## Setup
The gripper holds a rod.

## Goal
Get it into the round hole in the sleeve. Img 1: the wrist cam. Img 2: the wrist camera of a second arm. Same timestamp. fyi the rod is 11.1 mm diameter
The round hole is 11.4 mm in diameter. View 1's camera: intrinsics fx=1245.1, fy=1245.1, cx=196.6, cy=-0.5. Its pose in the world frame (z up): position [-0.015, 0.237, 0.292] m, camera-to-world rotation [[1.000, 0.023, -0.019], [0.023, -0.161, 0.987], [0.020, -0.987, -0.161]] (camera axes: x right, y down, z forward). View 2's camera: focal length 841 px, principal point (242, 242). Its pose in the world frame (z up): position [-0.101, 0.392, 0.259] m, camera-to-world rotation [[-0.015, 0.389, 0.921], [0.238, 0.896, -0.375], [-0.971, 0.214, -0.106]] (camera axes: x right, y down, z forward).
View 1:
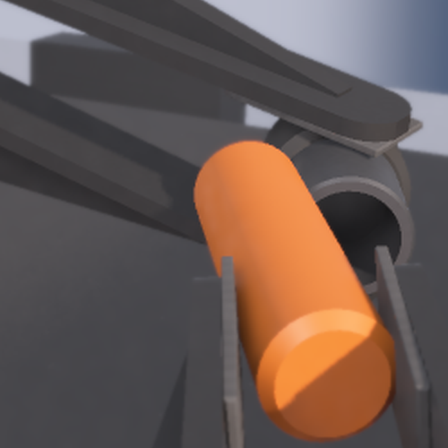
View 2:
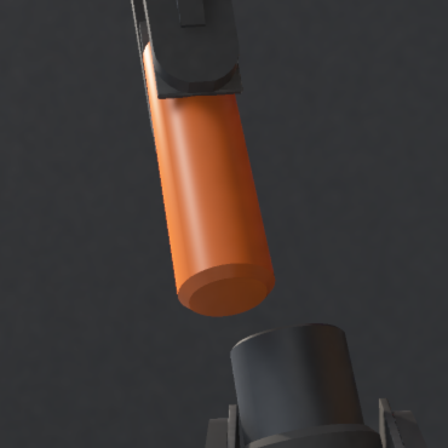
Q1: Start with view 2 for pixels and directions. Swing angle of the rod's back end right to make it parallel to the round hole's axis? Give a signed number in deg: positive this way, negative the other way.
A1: 1.3
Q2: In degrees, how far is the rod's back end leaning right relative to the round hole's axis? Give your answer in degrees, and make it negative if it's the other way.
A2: -1.3
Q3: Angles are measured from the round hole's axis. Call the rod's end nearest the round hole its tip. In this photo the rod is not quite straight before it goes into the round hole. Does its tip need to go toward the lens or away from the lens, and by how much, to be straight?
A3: Away from the lens, 8.2°
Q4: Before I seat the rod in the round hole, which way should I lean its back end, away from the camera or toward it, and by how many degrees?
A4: Toward the camera, by 8.2 degrees.
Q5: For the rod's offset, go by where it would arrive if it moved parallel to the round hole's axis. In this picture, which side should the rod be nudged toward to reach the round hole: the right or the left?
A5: It should be nudged toward the right.
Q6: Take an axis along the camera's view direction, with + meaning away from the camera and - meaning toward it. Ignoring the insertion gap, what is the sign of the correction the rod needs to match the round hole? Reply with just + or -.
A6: +
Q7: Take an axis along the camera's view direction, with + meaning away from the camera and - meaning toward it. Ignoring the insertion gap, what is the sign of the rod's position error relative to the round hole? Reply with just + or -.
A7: -
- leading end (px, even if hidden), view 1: (245, 188)
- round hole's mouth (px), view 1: (348, 240)
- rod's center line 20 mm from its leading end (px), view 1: (283, 273)
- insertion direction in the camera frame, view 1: [0.01, -0.24, 0.97]
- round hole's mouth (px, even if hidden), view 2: (287, 342)
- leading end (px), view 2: (228, 297)
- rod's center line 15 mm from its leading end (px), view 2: (208, 189)
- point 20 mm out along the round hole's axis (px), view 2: (260, 198)
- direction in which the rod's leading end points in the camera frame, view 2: [0.17, 0.84, -0.52]
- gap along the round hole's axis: 3 mm
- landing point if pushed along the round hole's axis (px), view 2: (232, 321)
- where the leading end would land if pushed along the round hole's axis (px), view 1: (244, 177)
